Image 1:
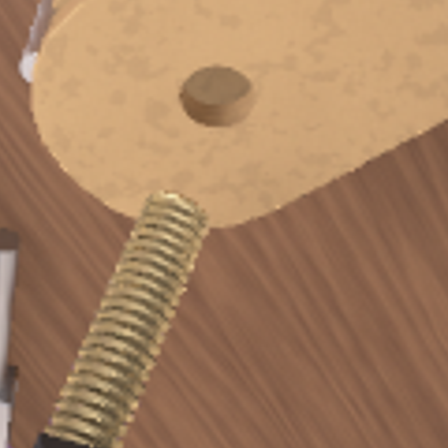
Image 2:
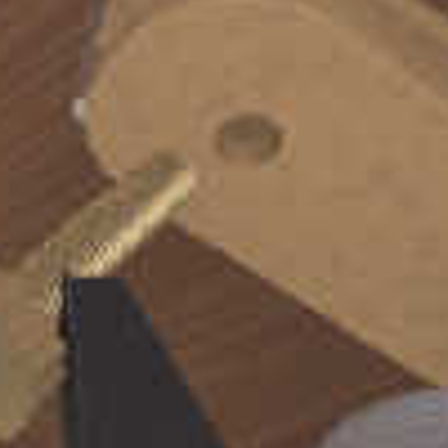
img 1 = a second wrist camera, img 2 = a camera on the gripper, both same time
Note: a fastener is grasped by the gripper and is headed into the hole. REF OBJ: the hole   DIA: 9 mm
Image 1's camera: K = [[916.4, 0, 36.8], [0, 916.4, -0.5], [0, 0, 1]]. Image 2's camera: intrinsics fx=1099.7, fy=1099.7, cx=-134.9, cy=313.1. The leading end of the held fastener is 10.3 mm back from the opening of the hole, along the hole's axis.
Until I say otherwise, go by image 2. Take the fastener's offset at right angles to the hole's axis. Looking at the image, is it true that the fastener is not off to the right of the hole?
Yes
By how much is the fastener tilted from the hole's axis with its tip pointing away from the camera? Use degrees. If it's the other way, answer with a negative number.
+16
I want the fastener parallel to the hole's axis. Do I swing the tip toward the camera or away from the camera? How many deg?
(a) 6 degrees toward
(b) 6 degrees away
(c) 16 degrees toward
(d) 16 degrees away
c
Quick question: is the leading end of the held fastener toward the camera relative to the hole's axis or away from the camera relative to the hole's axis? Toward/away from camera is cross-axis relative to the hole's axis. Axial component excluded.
toward
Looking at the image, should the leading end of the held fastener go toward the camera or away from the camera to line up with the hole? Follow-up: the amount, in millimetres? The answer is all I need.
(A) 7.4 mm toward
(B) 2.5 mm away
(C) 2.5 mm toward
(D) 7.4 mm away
B
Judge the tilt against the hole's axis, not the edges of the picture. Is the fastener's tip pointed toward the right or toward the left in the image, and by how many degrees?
Toward the right, 23°
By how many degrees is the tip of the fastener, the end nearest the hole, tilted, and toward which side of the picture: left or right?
23° to the right
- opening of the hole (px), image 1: [217, 97]
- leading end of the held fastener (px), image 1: [178, 209]
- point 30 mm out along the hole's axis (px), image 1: [221, 279]
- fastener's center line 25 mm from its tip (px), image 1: [93, 414]
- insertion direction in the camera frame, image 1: [0.16, -0.47, 0.87]
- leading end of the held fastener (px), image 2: [171, 175]
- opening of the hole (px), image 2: [248, 140]
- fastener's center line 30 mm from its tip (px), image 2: [55, 277]
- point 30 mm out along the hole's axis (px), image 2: [243, 301]
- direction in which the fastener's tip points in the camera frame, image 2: [0.62, -0.47, 0.62]
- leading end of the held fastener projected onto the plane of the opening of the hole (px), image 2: [176, 125]
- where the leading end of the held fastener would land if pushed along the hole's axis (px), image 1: [180, 154]
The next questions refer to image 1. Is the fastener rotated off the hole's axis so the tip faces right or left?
right
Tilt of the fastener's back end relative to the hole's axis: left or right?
left
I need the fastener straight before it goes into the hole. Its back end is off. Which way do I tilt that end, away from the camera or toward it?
Toward the camera.
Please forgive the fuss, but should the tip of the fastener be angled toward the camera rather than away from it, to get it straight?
No
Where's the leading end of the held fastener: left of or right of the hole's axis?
left
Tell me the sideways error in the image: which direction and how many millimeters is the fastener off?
Left, 4.4 mm
